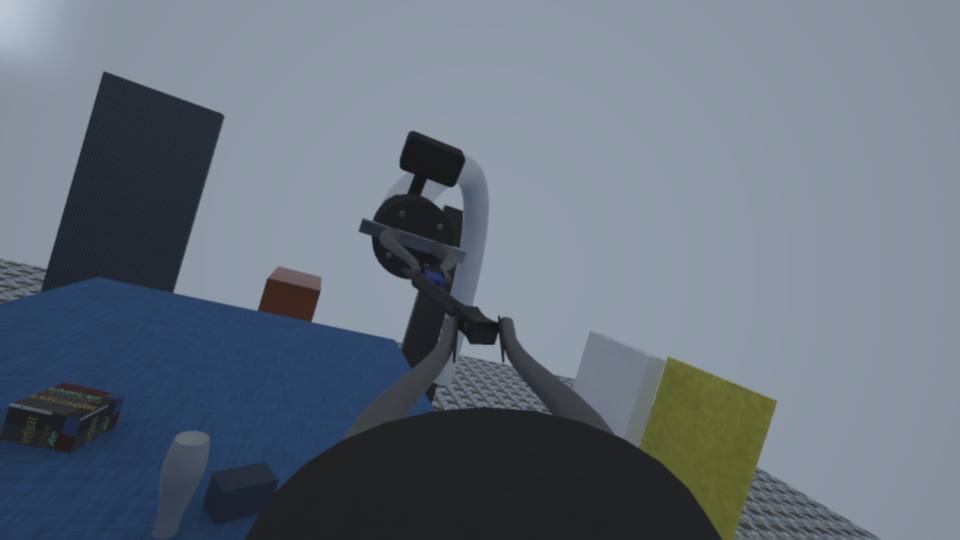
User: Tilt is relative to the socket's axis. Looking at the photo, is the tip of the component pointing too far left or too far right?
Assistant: It's pointing too far left.
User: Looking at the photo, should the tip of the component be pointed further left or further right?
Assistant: It should be pointed further right.
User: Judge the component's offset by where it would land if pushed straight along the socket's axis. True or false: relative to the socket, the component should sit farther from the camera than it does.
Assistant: True
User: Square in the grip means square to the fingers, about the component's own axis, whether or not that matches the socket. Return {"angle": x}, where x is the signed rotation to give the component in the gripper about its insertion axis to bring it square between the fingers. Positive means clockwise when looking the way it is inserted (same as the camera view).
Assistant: {"angle": -19.0}
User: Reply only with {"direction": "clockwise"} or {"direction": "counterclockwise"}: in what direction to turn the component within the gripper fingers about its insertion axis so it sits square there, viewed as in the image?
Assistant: {"direction": "counterclockwise"}
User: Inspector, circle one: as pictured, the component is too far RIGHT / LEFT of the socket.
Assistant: Left
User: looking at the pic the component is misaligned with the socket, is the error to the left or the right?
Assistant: to the left
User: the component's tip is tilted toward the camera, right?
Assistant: yes
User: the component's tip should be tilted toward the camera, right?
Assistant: no
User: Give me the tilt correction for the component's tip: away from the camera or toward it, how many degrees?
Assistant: Away from the camera, 9.5°
